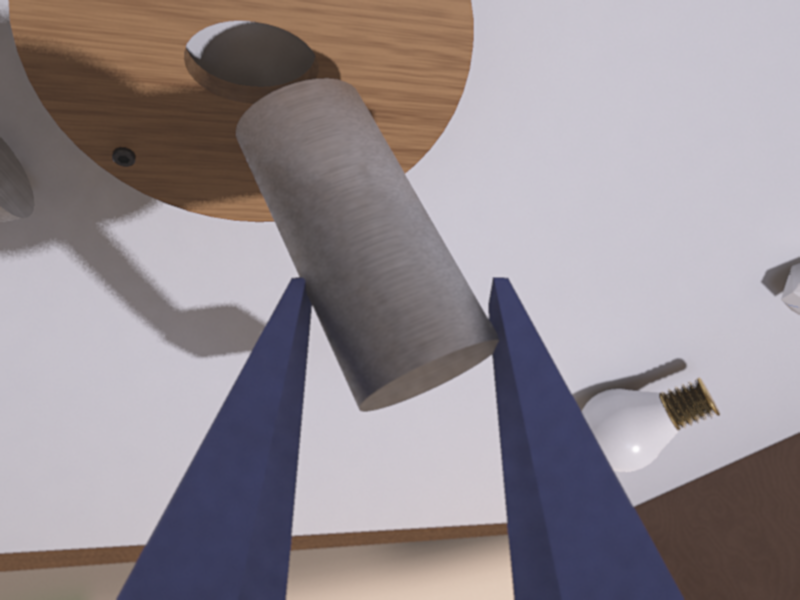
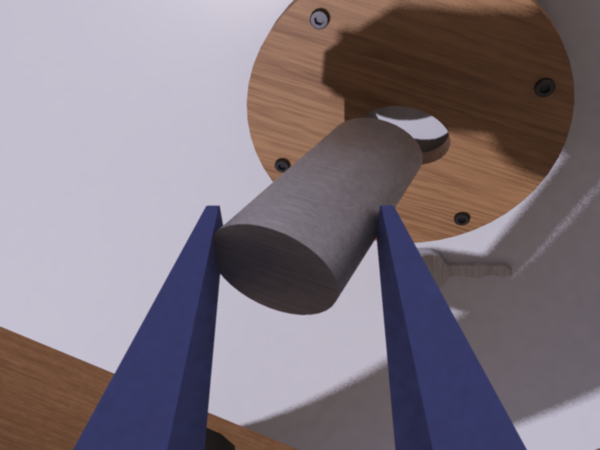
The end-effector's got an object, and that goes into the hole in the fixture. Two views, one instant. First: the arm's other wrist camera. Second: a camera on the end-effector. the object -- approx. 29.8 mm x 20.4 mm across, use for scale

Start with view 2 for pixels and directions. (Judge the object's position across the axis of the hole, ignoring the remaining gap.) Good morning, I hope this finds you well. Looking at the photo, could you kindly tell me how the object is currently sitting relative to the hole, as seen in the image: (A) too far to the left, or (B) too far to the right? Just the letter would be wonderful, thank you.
A
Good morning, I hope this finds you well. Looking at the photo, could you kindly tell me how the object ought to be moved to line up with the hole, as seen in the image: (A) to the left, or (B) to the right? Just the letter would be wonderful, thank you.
B
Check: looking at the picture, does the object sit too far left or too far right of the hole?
Too far left
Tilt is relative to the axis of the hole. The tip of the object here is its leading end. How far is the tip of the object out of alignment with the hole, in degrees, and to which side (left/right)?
15 degrees, right
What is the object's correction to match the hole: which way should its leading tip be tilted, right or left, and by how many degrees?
Left, 15 degrees
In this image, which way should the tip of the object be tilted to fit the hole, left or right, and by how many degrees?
Left, 15 degrees
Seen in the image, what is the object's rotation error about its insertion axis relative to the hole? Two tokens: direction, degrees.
anticlockwise 12
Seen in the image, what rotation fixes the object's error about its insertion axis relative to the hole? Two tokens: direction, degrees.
clockwise 12
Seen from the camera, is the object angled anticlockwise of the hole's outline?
Yes
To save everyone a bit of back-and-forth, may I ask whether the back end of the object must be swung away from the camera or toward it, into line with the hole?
Away
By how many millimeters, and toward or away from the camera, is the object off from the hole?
4.3 mm toward the camera.
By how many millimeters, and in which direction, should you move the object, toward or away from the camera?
4.3 mm away from the camera
